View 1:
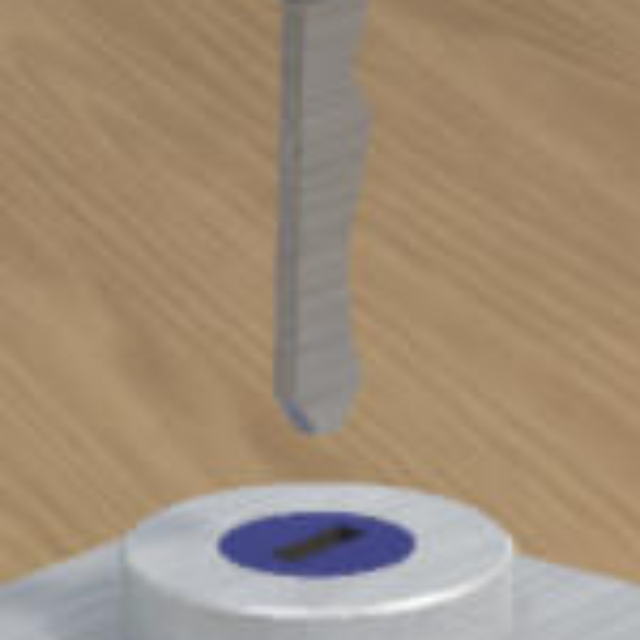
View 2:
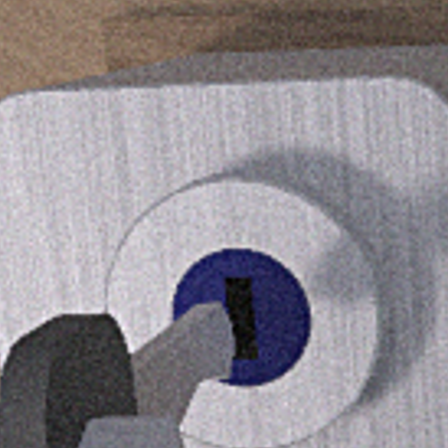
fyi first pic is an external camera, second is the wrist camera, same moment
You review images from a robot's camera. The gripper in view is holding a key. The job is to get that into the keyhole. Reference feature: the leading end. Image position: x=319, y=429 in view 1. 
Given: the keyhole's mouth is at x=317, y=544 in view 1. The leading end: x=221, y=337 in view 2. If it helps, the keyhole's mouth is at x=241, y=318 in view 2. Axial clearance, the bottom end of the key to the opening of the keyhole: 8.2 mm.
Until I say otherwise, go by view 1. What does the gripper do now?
It's lined up and straight, so guide it straight in.
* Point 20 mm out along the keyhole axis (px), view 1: x=322, y=265
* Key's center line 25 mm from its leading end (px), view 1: x=327, y=76
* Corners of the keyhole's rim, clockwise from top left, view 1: x=264, y=555, x=340, y=525, x=370, y=533, x=294, y=563
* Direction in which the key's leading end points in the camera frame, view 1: [-0.07, 0.97, 0.22]
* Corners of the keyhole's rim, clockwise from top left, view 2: x=223, y=276, x=251, y=275, x=259, y=359, x=231, y=359
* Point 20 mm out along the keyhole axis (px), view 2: x=187, y=364
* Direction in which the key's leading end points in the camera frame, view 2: [0.04, -0.28, 0.96]
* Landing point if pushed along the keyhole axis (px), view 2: x=242, y=319
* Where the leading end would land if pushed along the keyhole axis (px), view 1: x=317, y=543
